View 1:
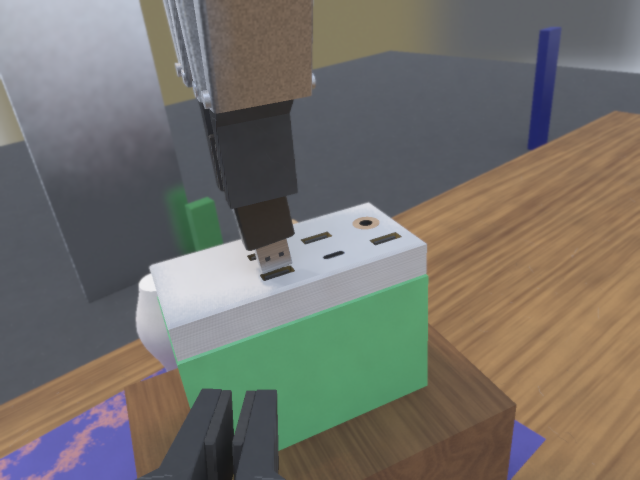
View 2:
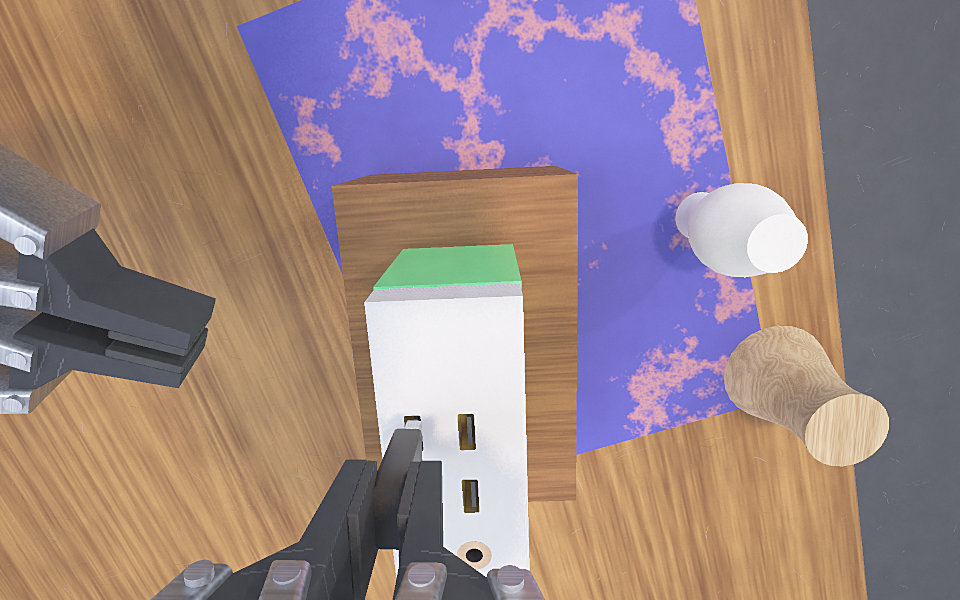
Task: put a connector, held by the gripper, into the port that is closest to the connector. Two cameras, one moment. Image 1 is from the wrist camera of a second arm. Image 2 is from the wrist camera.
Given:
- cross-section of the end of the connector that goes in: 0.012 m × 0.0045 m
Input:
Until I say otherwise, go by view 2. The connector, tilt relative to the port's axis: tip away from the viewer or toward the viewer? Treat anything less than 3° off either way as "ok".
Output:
Away
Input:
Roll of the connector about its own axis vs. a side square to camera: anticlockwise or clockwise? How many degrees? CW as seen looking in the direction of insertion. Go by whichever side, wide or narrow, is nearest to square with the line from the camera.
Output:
Anticlockwise, 17°
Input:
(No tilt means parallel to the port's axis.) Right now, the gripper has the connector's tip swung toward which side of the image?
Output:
Right
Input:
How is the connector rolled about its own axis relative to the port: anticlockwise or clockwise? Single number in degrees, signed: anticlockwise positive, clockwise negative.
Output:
-3
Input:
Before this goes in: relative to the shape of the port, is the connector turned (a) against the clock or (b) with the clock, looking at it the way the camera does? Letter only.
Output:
b
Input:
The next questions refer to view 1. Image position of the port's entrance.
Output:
(277, 272)
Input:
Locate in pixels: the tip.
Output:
(276, 266)
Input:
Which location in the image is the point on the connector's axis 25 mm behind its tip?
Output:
(260, 207)
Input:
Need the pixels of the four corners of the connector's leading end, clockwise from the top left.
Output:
(259, 269), (289, 258), (293, 263), (262, 274)
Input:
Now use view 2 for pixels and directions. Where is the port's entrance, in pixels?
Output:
(413, 433)
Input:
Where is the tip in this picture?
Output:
(414, 438)
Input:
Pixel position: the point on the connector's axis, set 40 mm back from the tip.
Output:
(389, 518)
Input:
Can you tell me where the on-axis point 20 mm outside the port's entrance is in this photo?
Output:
(403, 472)
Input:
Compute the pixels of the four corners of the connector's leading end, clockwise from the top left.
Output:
(407, 420), (421, 420), (422, 456), (407, 456)
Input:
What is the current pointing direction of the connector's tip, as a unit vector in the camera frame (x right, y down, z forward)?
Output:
[0.03, -0.21, 0.98]
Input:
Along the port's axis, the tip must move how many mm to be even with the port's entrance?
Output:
2.5 mm
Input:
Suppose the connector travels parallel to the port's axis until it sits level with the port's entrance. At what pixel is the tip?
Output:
(415, 434)
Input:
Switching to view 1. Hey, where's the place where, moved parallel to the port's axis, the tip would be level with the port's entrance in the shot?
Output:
(277, 272)
